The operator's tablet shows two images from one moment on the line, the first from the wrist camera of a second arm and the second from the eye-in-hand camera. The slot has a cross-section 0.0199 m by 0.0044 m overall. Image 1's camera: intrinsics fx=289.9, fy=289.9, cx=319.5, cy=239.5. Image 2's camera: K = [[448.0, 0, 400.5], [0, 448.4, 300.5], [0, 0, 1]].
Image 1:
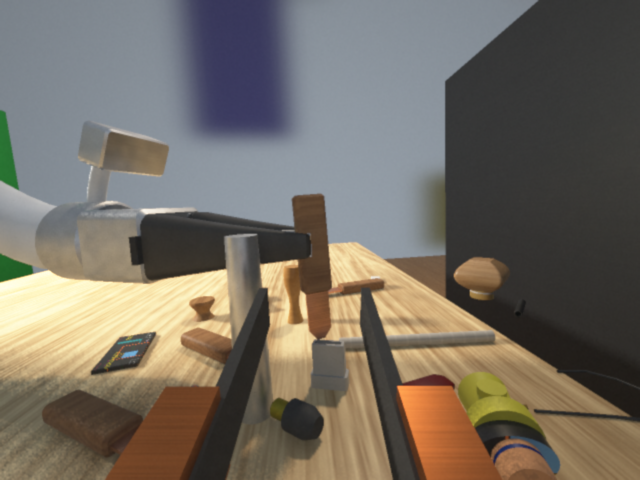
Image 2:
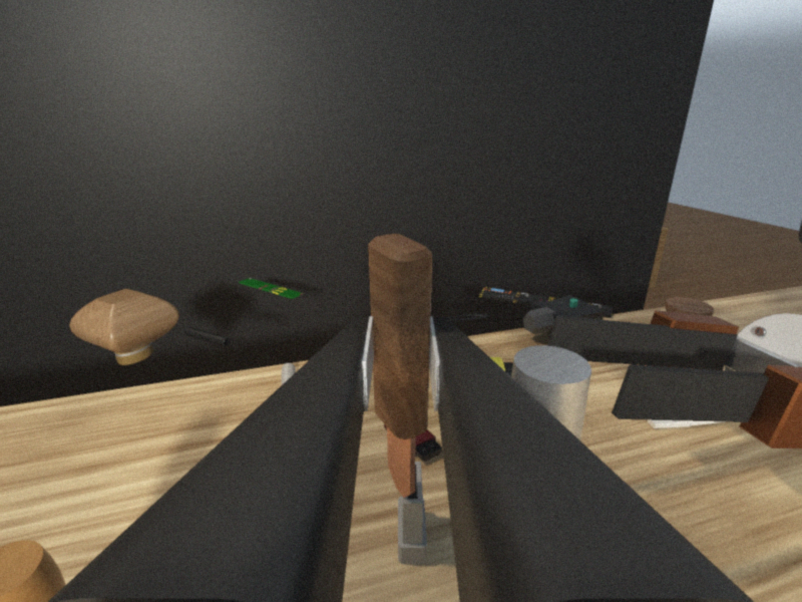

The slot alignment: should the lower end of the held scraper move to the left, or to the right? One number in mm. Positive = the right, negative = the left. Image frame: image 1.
+5
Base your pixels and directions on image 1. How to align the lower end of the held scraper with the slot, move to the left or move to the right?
right
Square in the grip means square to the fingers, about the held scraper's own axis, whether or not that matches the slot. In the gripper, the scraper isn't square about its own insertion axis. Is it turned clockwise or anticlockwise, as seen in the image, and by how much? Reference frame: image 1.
anticlockwise, 32°
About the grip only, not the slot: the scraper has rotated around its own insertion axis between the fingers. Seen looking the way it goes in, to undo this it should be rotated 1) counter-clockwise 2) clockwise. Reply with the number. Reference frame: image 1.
2
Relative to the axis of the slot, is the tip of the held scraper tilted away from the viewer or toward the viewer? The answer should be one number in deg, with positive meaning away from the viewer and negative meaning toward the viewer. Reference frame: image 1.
-1
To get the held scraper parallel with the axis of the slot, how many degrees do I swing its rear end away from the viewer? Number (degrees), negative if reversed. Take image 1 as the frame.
-1
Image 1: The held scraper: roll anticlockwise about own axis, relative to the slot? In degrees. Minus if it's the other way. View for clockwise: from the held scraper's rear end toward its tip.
+32
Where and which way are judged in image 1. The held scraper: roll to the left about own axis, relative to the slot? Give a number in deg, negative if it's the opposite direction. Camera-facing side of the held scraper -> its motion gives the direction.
-32
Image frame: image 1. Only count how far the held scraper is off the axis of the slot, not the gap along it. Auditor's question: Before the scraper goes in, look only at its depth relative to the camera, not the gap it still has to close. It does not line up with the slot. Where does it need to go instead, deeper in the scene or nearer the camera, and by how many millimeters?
Nearer the camera, 6 mm
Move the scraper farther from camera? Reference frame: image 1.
No
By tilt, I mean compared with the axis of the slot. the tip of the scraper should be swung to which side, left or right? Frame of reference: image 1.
left
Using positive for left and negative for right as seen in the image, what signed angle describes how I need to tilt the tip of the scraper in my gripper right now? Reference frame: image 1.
2°
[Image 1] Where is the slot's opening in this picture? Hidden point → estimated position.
(328, 342)
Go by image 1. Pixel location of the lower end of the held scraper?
(321, 338)
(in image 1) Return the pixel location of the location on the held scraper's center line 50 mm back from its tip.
(315, 275)
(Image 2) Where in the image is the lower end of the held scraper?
(400, 492)
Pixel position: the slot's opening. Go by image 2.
(412, 480)
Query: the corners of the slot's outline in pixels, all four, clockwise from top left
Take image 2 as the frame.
(406, 464), (416, 464), (417, 498), (407, 498)
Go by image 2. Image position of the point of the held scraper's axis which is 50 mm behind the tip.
(400, 396)
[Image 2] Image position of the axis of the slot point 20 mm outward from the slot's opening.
(412, 444)
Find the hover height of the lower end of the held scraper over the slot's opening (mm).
0 mm
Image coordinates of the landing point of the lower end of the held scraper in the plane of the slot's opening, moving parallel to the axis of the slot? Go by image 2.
(400, 492)
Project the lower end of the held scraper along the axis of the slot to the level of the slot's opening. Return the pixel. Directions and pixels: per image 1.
(321, 338)
